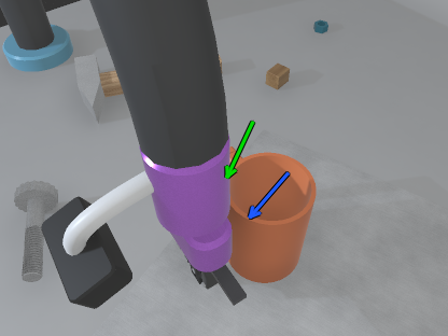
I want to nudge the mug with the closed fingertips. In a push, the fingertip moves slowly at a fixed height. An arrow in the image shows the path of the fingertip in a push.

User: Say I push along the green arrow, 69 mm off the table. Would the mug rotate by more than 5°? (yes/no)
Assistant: yes

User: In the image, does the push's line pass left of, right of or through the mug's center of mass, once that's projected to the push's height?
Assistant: Left of it

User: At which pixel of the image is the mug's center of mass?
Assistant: [261, 219]

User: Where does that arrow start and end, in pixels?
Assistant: From [252, 122] to [227, 176]
